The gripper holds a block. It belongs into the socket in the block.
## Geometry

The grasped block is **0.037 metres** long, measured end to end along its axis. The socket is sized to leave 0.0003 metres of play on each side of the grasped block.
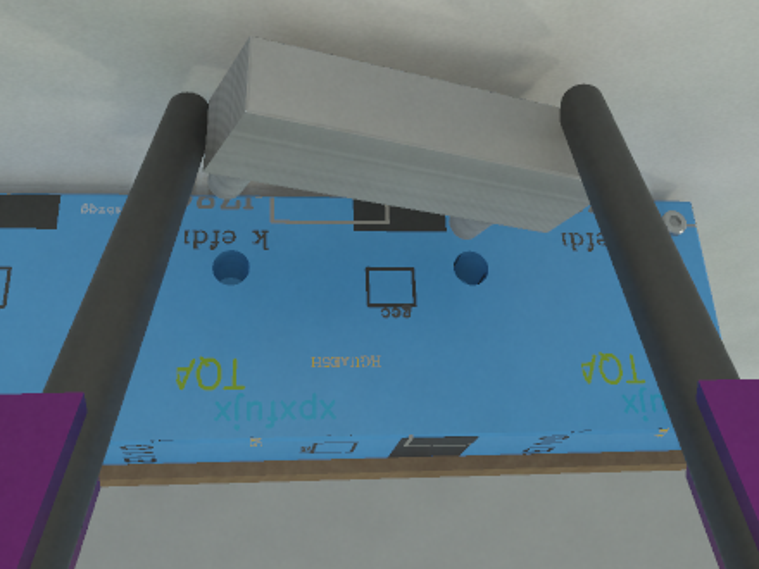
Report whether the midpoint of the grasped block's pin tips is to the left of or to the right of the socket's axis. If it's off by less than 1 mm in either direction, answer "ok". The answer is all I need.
Left
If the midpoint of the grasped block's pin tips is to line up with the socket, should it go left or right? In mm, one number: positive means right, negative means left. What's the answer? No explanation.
+4.0
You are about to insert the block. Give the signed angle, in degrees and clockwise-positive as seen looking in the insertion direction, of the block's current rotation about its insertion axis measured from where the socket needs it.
+1.9°
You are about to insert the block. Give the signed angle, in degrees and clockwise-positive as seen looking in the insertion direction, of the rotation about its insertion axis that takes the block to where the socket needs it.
-1.9°
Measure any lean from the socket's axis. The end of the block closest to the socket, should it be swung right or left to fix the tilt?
It should be swung right.
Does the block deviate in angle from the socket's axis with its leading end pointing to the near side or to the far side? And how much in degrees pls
Near side, 4.7°
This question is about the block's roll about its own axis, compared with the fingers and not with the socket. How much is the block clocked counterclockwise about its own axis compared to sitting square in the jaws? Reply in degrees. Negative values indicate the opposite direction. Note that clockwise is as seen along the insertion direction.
0.0
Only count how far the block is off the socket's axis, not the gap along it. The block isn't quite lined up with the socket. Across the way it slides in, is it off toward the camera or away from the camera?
away
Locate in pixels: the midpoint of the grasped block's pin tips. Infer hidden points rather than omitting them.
[348, 205]
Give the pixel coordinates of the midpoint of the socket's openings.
[353, 267]
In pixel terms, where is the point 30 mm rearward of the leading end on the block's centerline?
[424, 133]
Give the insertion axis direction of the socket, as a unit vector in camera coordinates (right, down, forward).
[-0.14, 0.52, 0.84]
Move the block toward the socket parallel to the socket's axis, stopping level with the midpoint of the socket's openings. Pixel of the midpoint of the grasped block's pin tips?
[338, 242]
